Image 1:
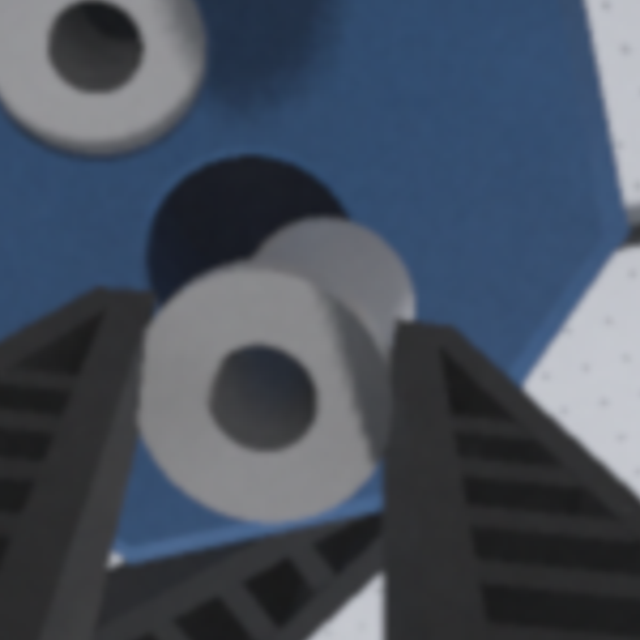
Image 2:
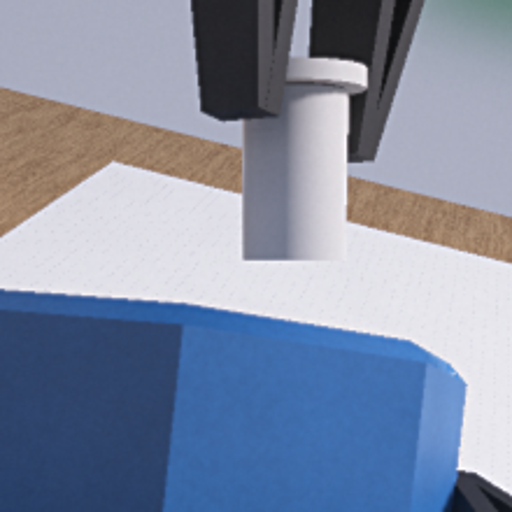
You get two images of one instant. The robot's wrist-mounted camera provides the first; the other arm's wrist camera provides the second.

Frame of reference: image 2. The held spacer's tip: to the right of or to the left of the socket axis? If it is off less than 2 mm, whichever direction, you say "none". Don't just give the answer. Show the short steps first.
Leading end at [293, 260], socket at [257, 340]
Gap along the axis ≈ 9.5 mm
Pushed straight in, it lands at [284, 346]
Its miss has a component of 27.6 px to the right
Scale that way ≈ 9.29 px/mm
Offset = 27.6 / 9.29 = 3.0 mm
Answer: right

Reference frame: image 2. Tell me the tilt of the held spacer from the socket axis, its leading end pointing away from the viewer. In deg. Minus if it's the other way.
9

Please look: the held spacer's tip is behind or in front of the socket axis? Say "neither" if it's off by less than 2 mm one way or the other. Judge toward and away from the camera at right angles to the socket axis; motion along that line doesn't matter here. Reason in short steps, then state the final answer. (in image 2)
Image 2: leading end at [293, 260], socket at [257, 340]
Image 1: leading end at [329, 301], socket at [251, 259]
Let g be the gap along the axis, d the offset away from image 2's camera, and s the offset to the right in image 2
s ≈ 3.0 mm
In image 2 it looks 9.1 mm out along the axis: 1.0 g - 0.08 d = 9.1
In image 1 it looks 5.4 mm across the axis (right is positive): 0.76 d + 0.65 s = 5.4
Solving: g = 9.5 mm, d = 4.5 mm
Answer: behind

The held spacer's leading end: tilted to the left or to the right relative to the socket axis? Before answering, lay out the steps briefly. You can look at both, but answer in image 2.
Leading end at [293, 260]
20 mm back along its center line: [295, 69]
If it were straight, that would be at [314, 77]
The difference has a component of 19.3 px to the left
At about 9.28 px/mm, that's 19.3 / 9.28 = 2.1 mm
Its back end leans asin(2.1 / 20) = 6° that way, so its leading end points to the right
Answer: right
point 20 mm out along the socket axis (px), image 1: [237, 349]
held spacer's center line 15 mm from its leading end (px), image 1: [281, 371]
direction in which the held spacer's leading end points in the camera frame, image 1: [0.11, -0.30, 0.95]
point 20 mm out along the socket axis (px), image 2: [278, 151]
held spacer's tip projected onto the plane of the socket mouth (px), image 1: [330, 262]

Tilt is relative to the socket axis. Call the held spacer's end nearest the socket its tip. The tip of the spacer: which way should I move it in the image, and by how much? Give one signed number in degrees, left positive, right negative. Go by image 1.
10°
